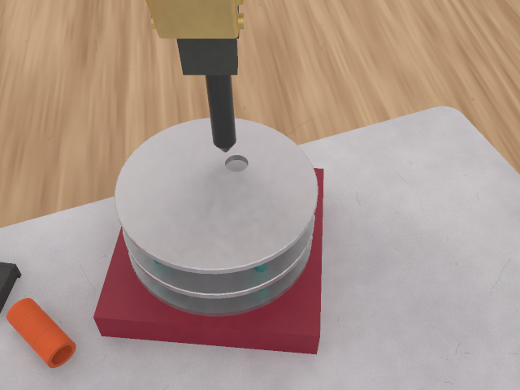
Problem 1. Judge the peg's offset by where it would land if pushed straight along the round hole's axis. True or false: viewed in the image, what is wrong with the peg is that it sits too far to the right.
False

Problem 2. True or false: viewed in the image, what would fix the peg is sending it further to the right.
True

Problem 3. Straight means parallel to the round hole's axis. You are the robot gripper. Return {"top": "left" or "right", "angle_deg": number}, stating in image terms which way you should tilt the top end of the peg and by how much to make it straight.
{"top": "right", "angle_deg": 2}

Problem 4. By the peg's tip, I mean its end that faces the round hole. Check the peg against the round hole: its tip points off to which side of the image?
Right

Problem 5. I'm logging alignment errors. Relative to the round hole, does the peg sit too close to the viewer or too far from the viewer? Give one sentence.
It sits too far from the viewer.

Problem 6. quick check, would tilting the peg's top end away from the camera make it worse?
yes
